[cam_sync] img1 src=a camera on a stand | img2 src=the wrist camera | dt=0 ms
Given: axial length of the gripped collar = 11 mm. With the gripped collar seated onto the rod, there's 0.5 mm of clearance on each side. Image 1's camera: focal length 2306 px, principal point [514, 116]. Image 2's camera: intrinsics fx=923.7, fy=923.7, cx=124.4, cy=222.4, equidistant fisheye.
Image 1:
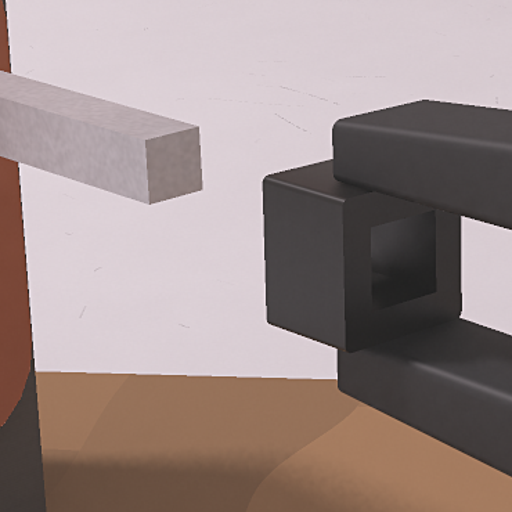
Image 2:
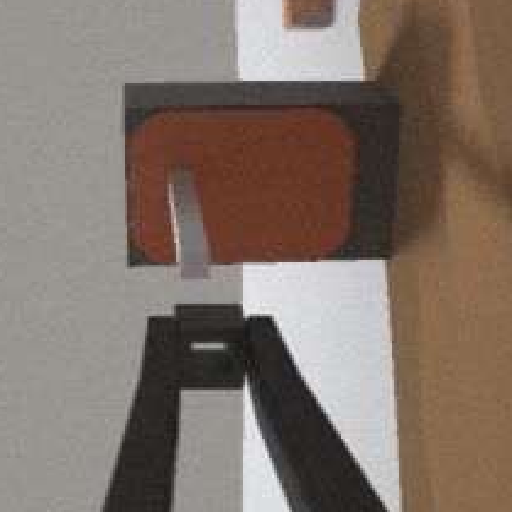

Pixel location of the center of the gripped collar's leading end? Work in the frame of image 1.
[322, 234]
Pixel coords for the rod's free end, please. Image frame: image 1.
[174, 165]
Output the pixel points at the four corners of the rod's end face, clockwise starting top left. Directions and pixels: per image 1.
[145, 140], [199, 126], [202, 190], [149, 204]
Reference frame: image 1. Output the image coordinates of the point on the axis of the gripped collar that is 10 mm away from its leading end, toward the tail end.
[394, 257]
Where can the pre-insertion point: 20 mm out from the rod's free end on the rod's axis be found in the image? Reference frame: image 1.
[301, 203]
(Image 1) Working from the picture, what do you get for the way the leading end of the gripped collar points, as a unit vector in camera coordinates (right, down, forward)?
[-0.71, -0.17, 0.68]
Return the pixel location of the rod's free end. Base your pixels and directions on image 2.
[194, 266]
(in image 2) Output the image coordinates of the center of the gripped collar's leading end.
[206, 333]
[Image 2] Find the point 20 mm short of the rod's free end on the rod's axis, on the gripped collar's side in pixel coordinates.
[201, 304]
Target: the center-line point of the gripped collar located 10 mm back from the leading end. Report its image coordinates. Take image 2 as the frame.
[210, 356]
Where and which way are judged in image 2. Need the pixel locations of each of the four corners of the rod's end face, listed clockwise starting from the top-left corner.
[180, 253], [209, 252], [208, 279], [180, 279]
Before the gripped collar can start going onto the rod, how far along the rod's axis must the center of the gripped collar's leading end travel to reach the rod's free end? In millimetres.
27.0 mm
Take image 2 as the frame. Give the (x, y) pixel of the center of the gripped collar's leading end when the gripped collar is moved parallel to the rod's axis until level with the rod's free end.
[197, 279]
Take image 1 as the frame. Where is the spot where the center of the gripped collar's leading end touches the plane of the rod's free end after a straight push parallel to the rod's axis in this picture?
[147, 179]
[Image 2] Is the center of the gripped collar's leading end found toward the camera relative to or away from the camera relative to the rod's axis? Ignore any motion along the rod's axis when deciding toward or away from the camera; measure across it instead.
Away
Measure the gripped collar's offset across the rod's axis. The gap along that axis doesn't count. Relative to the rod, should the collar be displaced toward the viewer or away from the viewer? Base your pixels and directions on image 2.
Toward the viewer
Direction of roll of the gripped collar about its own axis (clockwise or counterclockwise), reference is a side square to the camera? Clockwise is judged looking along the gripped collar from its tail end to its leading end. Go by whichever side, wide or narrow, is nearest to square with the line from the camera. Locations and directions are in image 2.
Clockwise
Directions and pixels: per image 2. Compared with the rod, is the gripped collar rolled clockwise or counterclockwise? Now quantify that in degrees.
Clockwise, 1.5°
